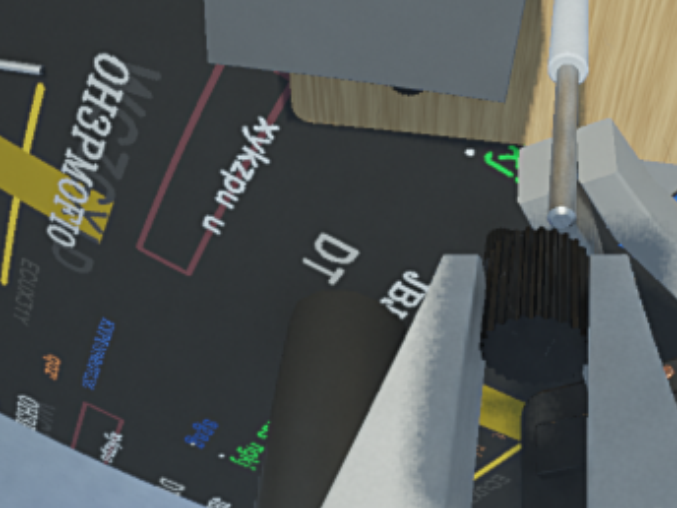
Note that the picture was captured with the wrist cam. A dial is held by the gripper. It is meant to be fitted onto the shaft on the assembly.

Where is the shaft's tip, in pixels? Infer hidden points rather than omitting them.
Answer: (561, 221)
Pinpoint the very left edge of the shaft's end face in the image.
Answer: (551, 220)
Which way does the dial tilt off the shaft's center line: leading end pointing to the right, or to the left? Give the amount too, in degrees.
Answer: Left, 1°
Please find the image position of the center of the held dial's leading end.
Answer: (539, 263)
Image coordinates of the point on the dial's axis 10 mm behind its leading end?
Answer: (537, 308)
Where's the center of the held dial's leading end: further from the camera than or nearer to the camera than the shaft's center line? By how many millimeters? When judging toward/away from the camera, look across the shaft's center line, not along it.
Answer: 0 mm
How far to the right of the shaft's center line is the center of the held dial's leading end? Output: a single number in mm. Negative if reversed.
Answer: -3
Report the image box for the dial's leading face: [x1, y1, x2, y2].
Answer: [492, 229, 586, 295]
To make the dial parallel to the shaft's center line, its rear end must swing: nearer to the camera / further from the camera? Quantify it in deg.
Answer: Further, 1°
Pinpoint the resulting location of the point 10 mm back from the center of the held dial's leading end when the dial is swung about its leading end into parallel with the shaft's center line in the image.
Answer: (536, 309)
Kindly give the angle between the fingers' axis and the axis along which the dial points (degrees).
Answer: 3°
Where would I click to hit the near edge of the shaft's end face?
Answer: (561, 213)
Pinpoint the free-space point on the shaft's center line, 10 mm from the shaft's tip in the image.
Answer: (559, 261)
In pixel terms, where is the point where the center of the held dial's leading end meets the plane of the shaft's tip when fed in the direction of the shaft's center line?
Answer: (542, 218)
